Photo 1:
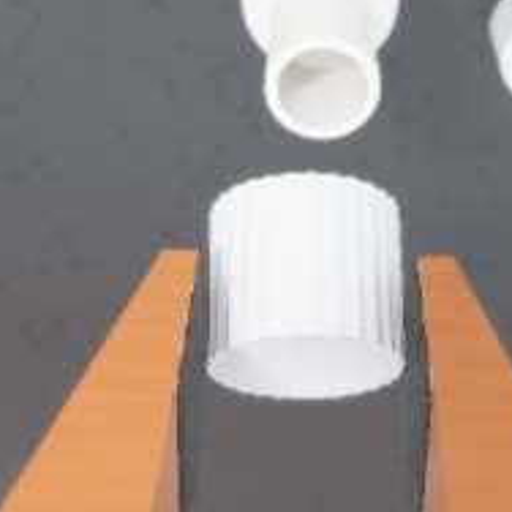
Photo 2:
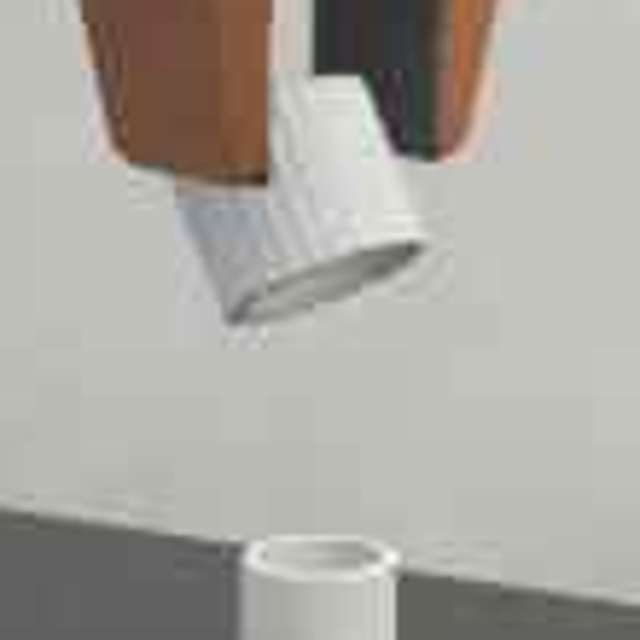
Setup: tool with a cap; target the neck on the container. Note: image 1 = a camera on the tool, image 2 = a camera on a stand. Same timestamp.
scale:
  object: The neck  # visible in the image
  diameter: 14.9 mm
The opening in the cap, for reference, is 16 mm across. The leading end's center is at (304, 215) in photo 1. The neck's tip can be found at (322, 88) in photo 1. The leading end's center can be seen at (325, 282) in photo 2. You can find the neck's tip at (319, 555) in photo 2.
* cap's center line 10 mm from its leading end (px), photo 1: (305, 301)
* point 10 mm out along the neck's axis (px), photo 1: (323, 126)
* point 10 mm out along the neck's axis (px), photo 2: (320, 455)
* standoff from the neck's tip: 26.5 mm
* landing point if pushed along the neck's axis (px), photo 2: (322, 546)
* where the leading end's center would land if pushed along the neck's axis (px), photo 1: (305, 102)
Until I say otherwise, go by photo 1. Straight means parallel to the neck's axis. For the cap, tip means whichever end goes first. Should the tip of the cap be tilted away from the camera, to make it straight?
Yes
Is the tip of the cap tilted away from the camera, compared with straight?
No
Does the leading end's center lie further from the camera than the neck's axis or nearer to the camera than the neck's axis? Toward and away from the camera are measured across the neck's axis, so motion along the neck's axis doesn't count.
further
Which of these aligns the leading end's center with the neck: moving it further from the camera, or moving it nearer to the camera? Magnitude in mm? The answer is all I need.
2.0 mm nearer
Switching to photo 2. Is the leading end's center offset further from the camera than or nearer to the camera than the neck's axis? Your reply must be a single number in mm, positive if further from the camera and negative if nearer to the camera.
3.1
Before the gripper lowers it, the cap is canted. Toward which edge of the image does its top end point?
Left
